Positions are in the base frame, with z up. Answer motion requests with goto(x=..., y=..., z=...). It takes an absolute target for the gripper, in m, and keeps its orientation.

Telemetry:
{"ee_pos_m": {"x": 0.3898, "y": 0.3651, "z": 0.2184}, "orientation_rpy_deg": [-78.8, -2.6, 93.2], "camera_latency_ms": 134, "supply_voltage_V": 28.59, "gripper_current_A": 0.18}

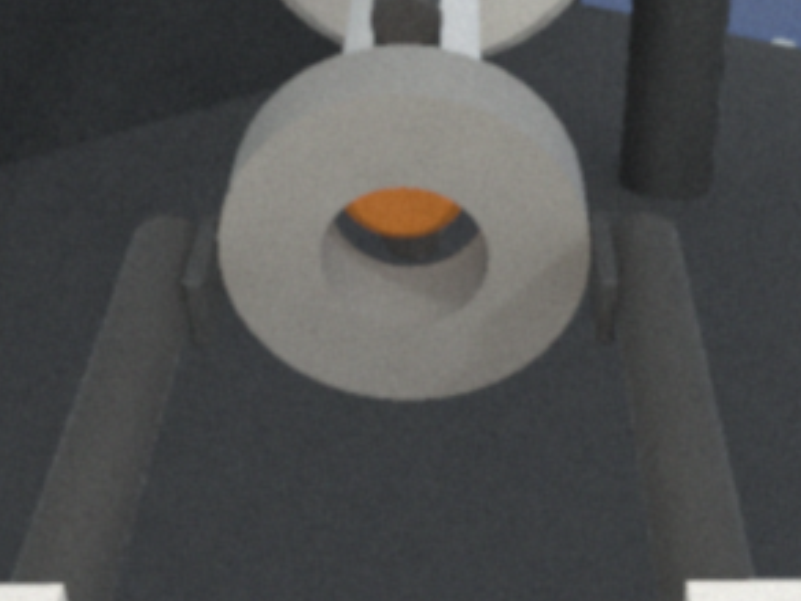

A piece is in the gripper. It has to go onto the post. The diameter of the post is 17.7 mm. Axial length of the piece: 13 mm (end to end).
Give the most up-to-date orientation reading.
[-78.8, -2.6, 93.2]
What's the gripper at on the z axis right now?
0.2184 m
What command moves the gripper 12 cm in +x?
goto(x=0.5098, y=0.3651, z=0.2184)
